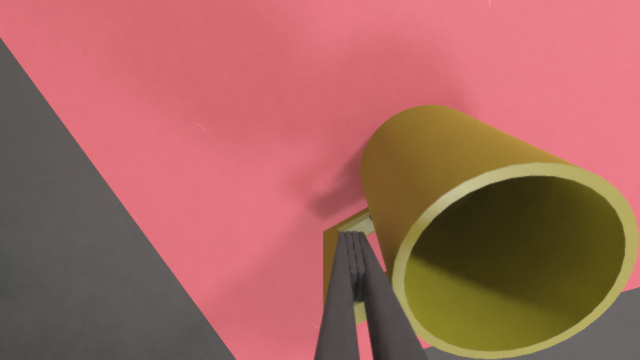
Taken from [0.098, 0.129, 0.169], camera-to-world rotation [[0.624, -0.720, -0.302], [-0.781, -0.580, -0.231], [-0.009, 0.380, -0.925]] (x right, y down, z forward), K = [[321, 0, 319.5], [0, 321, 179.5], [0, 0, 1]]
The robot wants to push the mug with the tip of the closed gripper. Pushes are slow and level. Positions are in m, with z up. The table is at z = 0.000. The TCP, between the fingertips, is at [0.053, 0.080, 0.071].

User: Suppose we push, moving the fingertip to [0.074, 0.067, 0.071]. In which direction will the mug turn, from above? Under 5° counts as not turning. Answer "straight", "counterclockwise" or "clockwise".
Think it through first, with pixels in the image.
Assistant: The push goes from [350, 244] to [416, 225].
In the image, it goes mostly right.
The center of mass is at [435, 206]. Projected to the push's height, it's at [463, 245].
The push's line passes above the center of mass.
Pushing right, above the center of mass, turns it clockwise.
Answer: clockwise
